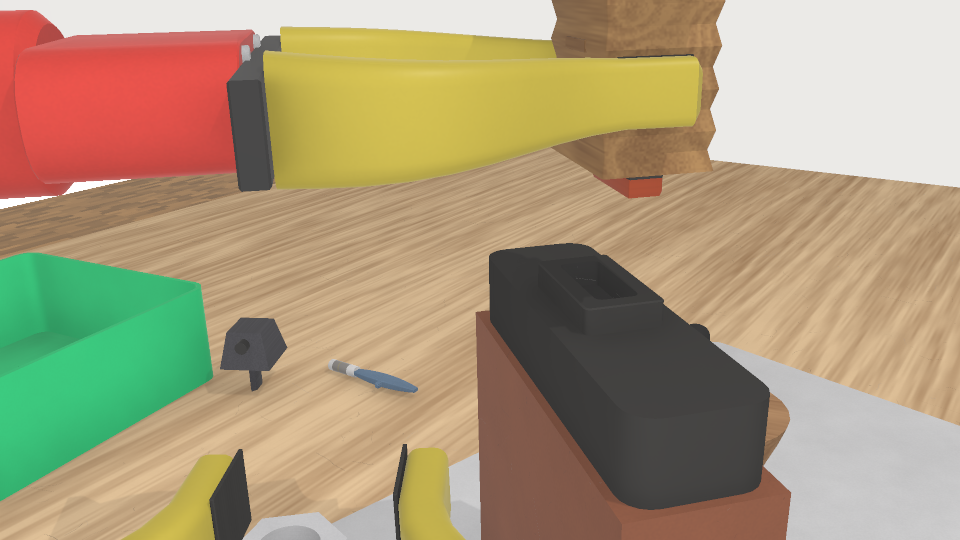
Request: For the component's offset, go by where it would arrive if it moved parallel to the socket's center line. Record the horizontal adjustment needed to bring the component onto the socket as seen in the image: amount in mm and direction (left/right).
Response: 6.7 mm left

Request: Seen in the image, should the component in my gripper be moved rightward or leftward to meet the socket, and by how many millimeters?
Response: Leftward, 6.7 mm

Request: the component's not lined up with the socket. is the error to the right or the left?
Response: to the right

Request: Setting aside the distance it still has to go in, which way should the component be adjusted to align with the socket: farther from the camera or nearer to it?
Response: Farther

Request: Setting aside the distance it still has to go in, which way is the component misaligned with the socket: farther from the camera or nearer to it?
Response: Nearer
